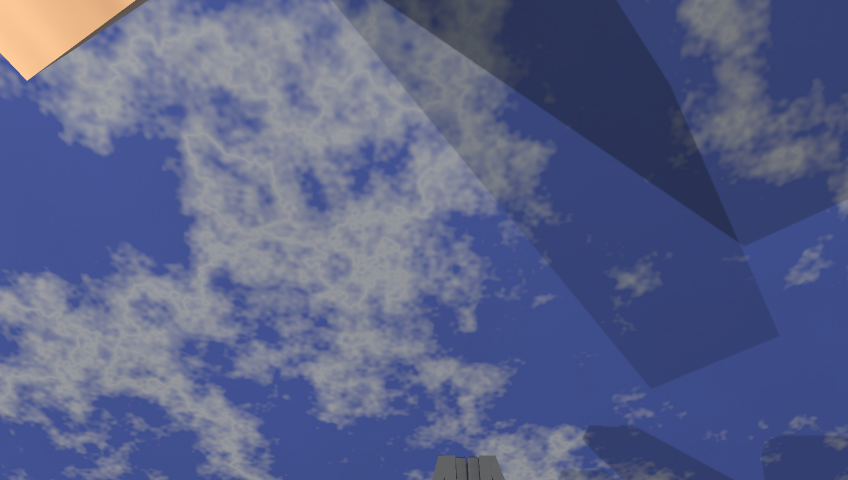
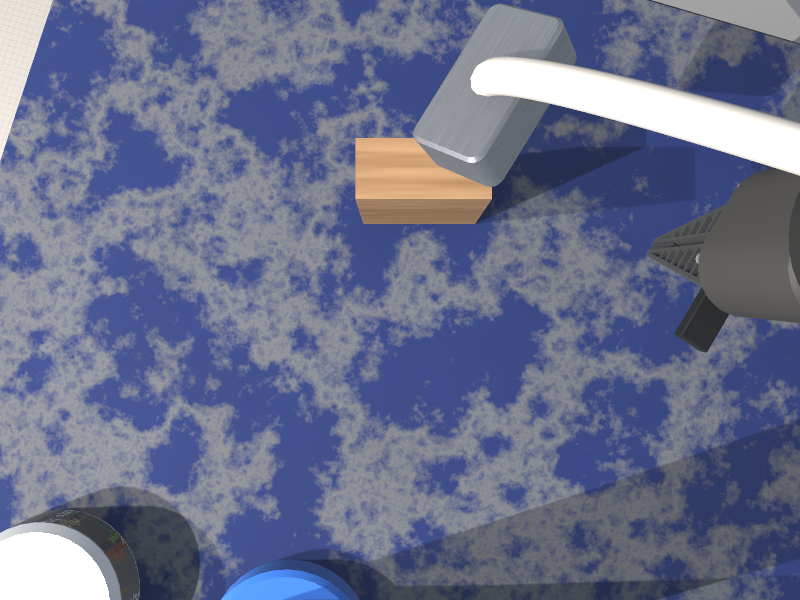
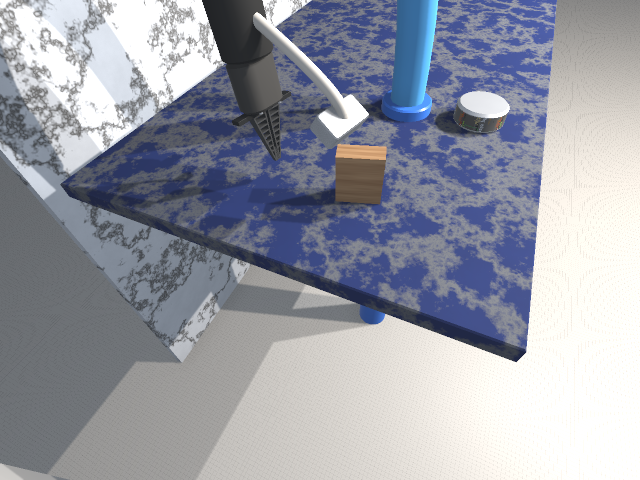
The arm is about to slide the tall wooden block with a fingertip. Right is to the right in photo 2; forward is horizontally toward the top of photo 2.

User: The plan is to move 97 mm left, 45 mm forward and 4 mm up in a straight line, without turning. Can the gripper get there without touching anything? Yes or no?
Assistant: No
